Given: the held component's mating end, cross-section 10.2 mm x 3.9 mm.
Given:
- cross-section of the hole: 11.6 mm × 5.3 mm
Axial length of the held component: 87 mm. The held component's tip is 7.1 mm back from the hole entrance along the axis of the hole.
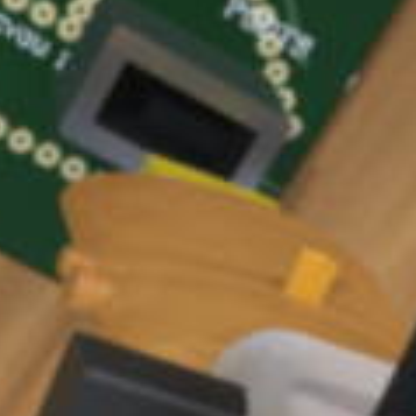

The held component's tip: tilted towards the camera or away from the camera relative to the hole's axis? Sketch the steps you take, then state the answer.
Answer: If it were straight, the held component would be seen about 19° from end-on
It's seen about 23° from end-on
Its rear end leans 23 - 19 = 4° away from the camera, so its tip points towards the camera
=> towards

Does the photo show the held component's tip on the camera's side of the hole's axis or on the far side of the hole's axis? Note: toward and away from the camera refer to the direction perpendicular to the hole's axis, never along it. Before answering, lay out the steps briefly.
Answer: Tip at (200, 198), hole at (176, 127)
Gap along the axis ≈ 7.1 mm
Pushed straight in, it lands at (190, 168)
Its miss has a component of 43.6 px away from the camera
Scale that way ≈ 12.97 px/mm
Offset = 43.6 / 12.97 = 3.4 mm
=> far side

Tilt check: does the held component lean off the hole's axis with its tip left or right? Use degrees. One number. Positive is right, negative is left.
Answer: -3

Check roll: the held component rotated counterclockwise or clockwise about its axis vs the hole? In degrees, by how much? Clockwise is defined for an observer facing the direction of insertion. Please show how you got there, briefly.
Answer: Across its tip, its midline runs from (190, 221) to (210, 175)
Matched to the hole, that would run from (187, 220) to (213, 176)
So it's rolled about 7° counterclockwise
=> counterclockwise, 7°
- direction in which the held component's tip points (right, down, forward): [-0.15, -0.55, 0.82]
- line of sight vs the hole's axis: 18°
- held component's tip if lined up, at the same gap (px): (185, 156)
